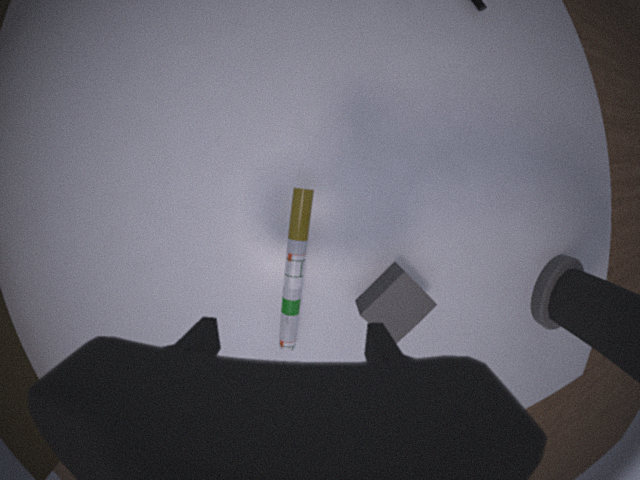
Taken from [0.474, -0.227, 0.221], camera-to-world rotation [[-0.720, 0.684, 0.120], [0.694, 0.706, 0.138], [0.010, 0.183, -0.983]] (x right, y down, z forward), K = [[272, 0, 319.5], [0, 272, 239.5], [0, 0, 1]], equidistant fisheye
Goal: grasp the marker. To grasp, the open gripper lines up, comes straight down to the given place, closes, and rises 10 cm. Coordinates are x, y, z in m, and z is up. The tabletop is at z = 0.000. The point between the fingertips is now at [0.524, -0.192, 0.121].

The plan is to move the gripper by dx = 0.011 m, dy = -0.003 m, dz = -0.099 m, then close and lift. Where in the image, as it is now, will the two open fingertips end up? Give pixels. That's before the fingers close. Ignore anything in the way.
[250, 275] and [331, 277]

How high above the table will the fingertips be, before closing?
0.023 m

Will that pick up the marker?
No.
